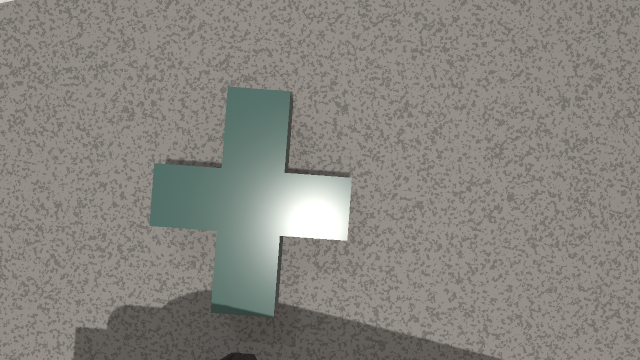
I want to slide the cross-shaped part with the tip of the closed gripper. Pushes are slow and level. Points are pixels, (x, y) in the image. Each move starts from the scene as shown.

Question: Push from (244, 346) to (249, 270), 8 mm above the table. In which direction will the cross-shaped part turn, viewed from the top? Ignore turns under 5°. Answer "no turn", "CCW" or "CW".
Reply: no turn

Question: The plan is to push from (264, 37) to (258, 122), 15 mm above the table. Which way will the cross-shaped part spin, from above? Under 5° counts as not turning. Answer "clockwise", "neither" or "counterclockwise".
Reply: neither

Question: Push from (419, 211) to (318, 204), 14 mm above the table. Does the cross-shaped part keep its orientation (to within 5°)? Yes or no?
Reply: Yes

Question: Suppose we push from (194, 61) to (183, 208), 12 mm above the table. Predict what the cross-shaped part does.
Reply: It slides, and turns counterclockwise by about 25° (seen from above).

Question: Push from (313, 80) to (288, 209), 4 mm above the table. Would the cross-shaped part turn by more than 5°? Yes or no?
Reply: Yes

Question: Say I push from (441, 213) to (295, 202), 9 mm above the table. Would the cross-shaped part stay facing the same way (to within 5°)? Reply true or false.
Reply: true

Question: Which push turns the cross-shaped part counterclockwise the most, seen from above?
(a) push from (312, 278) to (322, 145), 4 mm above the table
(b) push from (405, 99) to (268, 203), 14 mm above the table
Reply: (a)
